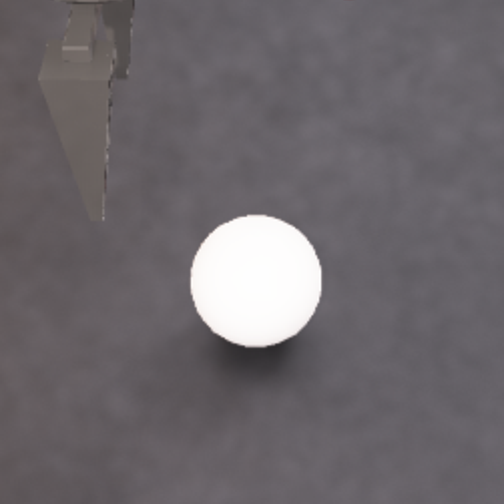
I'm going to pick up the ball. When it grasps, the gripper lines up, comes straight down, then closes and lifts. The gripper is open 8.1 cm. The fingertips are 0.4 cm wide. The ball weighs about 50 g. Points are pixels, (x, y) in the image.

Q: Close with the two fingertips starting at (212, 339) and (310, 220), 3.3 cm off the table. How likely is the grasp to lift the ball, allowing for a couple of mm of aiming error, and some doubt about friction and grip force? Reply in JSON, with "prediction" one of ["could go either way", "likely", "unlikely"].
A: {"prediction": "likely"}
